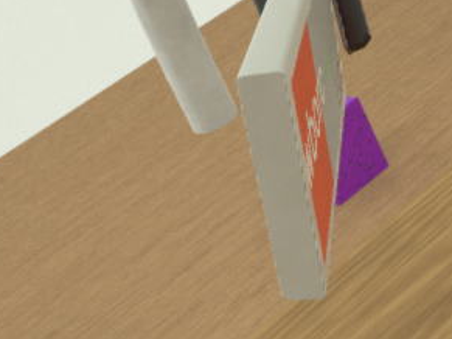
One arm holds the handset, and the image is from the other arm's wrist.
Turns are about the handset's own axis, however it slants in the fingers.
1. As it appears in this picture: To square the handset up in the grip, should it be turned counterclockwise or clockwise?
counterclockwise
